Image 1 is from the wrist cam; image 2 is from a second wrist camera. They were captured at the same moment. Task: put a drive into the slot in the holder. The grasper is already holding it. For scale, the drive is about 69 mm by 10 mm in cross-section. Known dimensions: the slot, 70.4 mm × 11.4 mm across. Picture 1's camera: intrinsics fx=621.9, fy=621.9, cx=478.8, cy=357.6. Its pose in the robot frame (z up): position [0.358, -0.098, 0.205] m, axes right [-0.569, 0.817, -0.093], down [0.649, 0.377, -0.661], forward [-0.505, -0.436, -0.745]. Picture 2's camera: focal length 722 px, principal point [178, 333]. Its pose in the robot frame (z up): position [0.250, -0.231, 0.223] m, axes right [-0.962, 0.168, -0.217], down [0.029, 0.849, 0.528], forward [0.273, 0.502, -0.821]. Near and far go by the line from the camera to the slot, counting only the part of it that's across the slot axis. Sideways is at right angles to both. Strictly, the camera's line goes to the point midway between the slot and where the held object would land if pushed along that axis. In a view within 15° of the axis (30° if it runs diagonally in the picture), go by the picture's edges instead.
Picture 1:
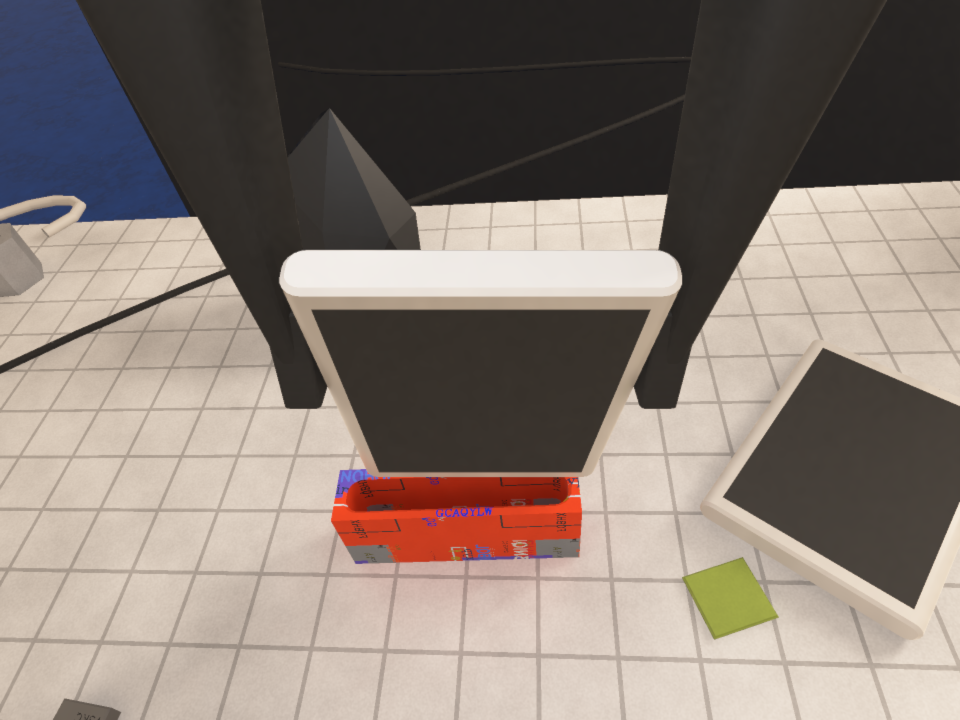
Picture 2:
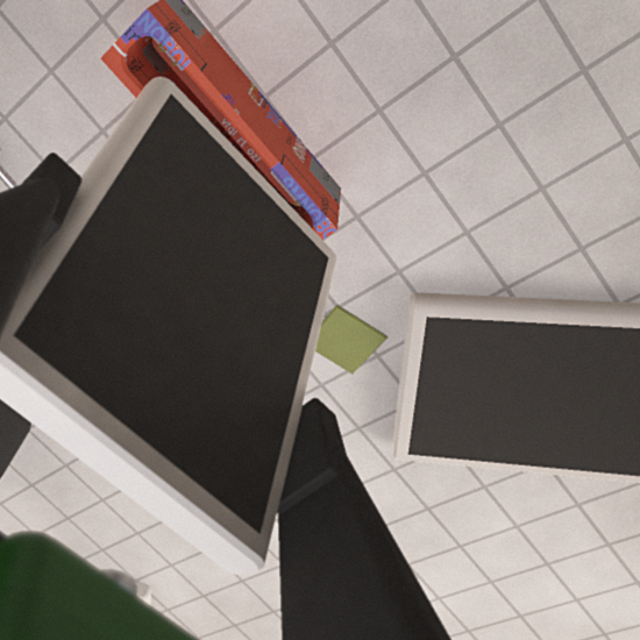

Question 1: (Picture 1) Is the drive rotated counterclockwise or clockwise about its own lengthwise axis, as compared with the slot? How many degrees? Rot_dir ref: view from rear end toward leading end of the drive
0°
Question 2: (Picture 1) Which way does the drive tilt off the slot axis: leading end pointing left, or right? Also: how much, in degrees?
3° left
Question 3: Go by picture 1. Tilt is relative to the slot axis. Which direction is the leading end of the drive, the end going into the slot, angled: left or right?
left
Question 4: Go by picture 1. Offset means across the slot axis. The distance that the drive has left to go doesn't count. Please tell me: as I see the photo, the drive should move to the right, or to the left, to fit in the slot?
To the left
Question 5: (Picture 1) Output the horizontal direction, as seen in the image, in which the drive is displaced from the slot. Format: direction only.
right
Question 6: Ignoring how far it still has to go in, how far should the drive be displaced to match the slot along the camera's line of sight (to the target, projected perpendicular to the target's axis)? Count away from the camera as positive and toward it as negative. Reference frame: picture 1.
-0.9 mm
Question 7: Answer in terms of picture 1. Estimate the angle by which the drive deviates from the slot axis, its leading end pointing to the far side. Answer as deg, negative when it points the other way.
13
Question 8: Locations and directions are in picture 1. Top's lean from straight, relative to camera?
13° toward the camera.
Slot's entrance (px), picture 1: [455, 490]
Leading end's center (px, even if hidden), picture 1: [480, 462]
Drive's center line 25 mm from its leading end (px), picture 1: [480, 429]
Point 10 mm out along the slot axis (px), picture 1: [451, 473]
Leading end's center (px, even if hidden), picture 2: [244, 179]
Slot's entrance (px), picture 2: [222, 146]
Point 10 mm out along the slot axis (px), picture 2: [215, 158]
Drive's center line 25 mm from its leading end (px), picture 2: [220, 236]
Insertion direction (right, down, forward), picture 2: [0.22, -0.53, 0.82]
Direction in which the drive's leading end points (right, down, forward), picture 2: [0.29, -0.68, 0.67]
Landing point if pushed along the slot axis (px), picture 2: [250, 164]
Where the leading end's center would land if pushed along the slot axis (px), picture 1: [483, 481]
